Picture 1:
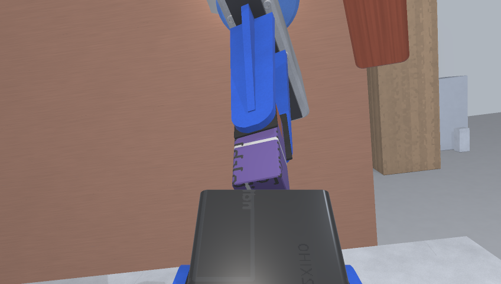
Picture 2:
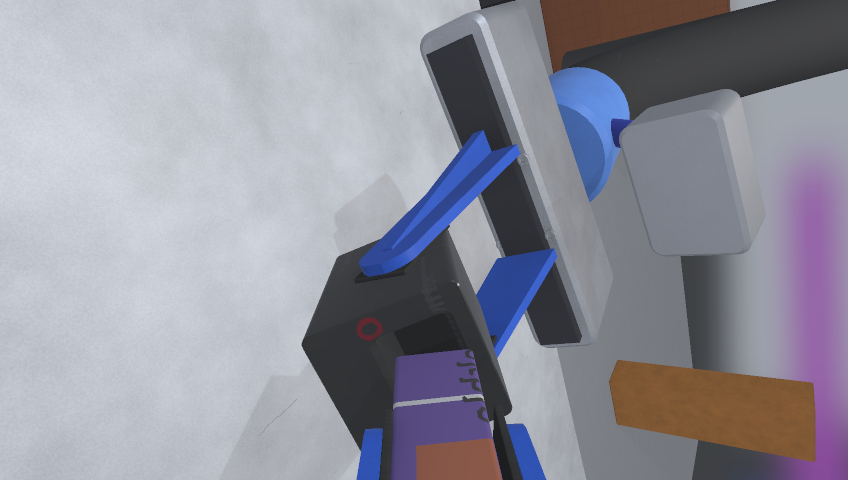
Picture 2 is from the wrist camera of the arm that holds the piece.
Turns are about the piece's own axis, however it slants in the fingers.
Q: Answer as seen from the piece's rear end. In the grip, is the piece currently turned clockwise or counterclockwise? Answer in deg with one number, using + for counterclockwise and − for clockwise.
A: +5

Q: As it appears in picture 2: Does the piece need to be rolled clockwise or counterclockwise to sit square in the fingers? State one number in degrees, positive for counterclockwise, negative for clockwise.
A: -5

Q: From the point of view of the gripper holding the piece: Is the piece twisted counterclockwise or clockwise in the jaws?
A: Counterclockwise

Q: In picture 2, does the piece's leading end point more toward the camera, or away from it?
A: Away

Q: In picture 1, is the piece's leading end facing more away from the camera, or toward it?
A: Toward
